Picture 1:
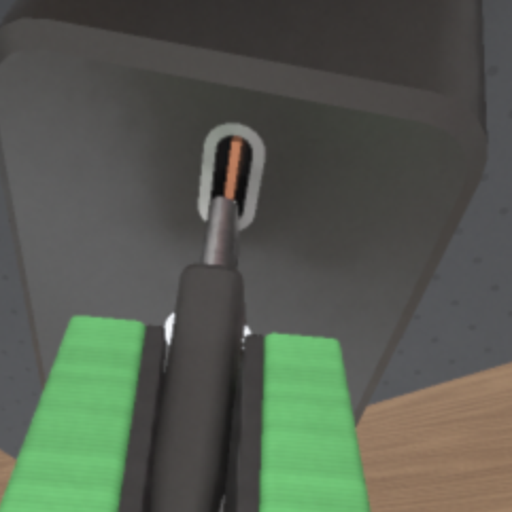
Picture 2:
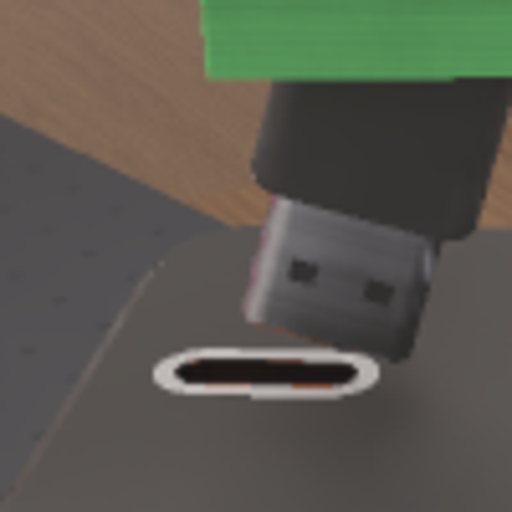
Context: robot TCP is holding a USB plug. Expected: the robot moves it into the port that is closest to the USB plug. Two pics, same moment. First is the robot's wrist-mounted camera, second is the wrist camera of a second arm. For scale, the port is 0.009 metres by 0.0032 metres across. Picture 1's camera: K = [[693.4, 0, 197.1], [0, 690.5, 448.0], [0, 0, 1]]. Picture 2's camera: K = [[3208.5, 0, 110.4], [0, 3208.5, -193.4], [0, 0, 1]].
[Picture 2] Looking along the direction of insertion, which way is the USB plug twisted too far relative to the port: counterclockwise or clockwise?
counterclockwise
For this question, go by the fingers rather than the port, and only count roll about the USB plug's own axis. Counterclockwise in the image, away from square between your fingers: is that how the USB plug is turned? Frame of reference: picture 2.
Yes
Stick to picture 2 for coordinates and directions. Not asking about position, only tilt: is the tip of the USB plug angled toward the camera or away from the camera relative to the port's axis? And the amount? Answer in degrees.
toward, 0.5°
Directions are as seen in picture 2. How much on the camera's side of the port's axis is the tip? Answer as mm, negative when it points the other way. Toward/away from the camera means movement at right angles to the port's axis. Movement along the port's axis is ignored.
0.4
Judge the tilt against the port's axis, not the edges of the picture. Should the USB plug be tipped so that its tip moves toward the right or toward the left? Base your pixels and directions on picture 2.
Its tip should move toward the right.
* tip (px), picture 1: (225, 223)
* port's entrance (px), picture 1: (230, 181)
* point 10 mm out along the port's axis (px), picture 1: (208, 260)
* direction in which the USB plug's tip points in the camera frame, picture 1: [0.13, -0.96, 0.24]
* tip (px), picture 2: (325, 336)
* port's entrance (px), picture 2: (265, 373)
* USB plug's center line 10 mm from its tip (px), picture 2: (377, 143)
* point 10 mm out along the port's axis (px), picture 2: (250, 177)
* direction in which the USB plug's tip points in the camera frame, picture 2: [-0.23, 0.94, 0.23]
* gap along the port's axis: 1.9 mm
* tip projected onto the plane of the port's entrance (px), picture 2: (327, 373)
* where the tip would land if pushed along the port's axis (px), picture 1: (229, 209)
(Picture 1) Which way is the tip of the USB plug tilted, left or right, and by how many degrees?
Left, 6.3 degrees
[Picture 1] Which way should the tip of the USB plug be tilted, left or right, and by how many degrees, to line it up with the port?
Right, 6.3 degrees
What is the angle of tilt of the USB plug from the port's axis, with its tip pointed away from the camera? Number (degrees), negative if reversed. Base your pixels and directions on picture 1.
-17.0
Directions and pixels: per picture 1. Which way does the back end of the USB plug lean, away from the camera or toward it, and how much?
Away from the camera, 17.0 degrees.
